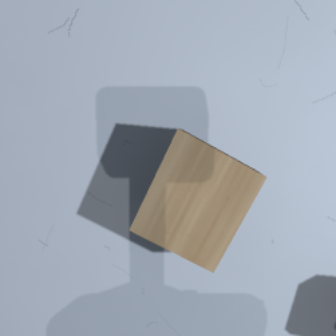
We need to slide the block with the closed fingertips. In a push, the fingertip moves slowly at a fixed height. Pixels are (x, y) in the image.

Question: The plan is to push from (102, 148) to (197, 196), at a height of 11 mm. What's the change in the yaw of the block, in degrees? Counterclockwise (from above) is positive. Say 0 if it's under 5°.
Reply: 0
